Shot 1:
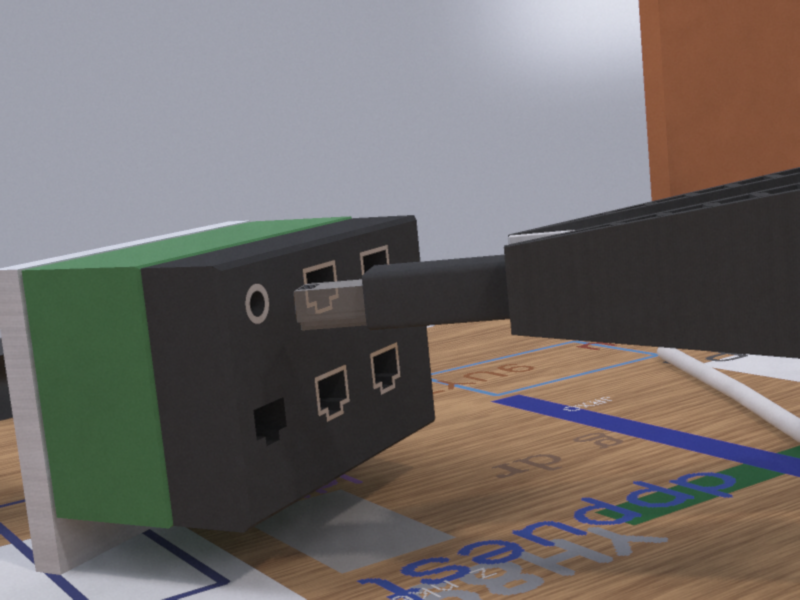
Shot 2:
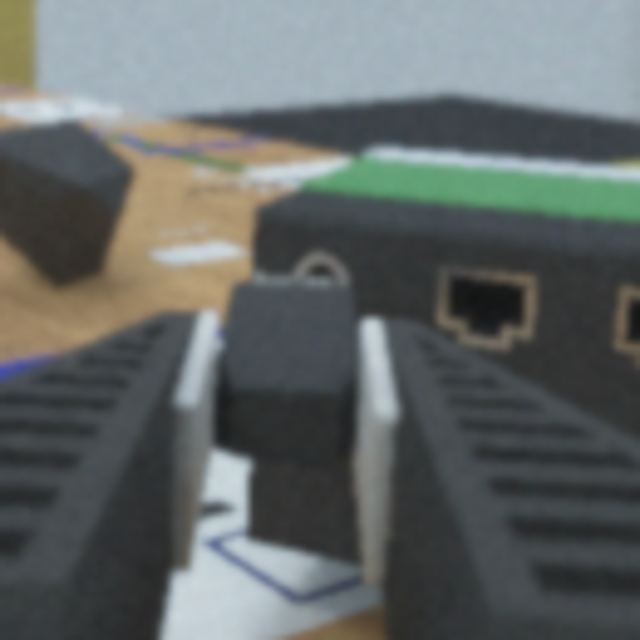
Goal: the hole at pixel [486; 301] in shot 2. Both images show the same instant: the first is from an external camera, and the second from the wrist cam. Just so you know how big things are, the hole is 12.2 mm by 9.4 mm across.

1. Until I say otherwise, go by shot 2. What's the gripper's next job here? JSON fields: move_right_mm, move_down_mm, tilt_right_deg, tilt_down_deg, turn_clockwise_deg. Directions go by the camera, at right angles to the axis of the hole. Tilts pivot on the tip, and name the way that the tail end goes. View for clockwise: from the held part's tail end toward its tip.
{"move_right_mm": 26.7, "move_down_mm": 0.4, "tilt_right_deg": -22, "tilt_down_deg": 0, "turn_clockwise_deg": -1}
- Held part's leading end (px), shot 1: (300, 303)
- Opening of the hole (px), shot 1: (321, 283)
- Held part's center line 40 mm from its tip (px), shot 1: (487, 287)
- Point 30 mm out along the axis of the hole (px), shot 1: (434, 281)
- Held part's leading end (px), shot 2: (291, 296)
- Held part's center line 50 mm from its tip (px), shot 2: (286, 406)
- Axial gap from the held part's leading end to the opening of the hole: 11 mm
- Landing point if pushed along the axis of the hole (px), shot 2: (318, 280)
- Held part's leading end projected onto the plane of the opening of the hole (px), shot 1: (256, 303)
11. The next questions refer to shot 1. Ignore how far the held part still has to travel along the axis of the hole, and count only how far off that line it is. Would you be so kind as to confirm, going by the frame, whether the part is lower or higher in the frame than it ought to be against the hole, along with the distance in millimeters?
Lower, 4 mm
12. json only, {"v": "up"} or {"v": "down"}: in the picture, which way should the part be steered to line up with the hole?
{"v": "up"}
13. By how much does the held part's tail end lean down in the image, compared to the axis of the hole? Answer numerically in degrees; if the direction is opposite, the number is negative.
-4
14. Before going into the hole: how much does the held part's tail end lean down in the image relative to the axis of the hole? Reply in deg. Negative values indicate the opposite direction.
-4
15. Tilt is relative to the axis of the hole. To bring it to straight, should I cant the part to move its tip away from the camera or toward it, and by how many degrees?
Tip away from the camera, 21°
